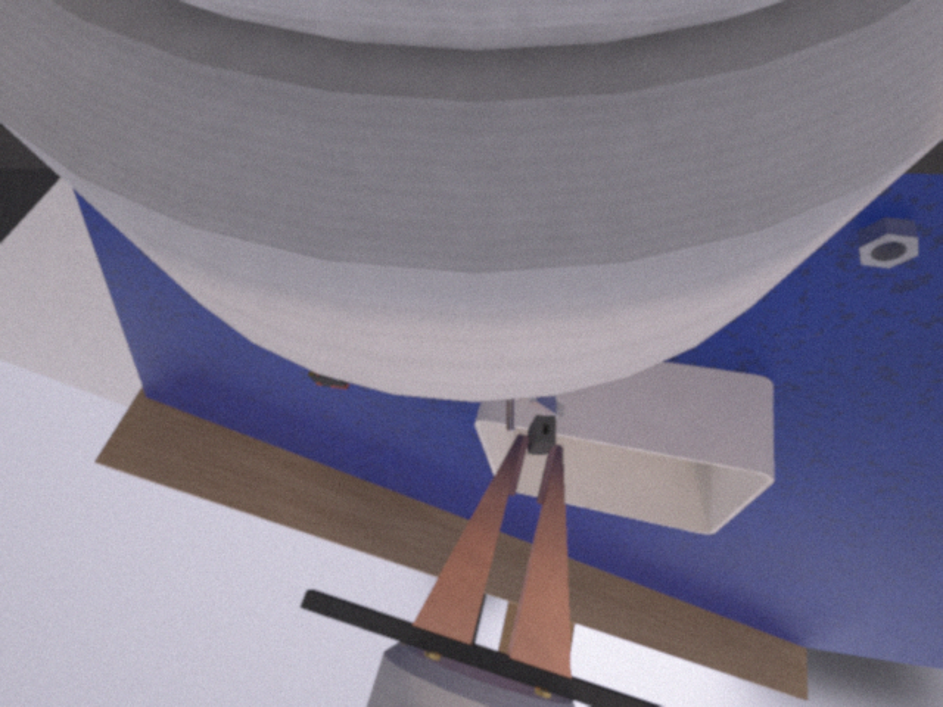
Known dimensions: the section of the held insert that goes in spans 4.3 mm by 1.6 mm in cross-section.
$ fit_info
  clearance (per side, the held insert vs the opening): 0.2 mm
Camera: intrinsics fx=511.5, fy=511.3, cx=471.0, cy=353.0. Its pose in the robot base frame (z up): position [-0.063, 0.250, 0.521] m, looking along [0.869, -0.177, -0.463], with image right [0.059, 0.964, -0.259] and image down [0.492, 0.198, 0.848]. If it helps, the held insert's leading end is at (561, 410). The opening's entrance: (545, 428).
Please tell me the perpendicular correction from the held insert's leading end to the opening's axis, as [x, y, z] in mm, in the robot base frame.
[0.0, -1.2, 1.0]
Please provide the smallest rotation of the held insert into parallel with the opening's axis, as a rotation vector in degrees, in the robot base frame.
[-5, -6, -31]
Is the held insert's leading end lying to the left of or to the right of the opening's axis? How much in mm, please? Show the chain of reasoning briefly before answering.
Leading end at (561, 410), opening at (545, 428)
Gap along the axis ≈ 23.6 mm
Pushed straight in, it lands at (549, 427)
Its miss has a component of 4.1 px to the right
Scale that way ≈ 2.82 px/mm
Offset = 4.1 / 2.82 = 1.5 mm
Answer: right, 1.5 mm
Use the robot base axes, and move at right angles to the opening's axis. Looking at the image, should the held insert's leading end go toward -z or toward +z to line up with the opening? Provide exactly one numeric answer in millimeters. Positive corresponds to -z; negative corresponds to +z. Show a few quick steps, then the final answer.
Move to the right ≈ -1.5 mm, along [0.07, 0.96, -0.26]
Move toward the bottom of the picture ≈ 0.7 mm, along [0.15, 0.25, 0.96]
z: -1.5 × -0.26 + 0.7 × 0.96 = 1.1 mm
Answer: -1.1
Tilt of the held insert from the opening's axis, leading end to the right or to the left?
right
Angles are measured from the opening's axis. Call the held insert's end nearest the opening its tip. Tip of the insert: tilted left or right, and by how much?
Right by 31°
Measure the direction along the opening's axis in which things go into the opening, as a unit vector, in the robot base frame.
[0.99, -0.11, -0.13]
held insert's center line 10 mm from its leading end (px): (549, 402)
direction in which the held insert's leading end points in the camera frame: [0.51, 0.34, 0.79]
